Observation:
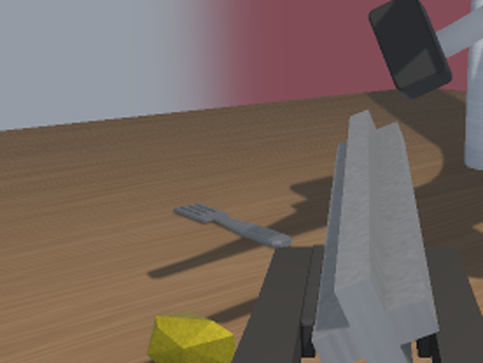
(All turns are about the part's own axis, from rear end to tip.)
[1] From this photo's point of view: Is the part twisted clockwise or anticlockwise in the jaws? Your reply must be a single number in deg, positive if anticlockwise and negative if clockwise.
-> 22

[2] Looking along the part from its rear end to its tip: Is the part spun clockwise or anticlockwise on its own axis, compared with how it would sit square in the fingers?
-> Anticlockwise
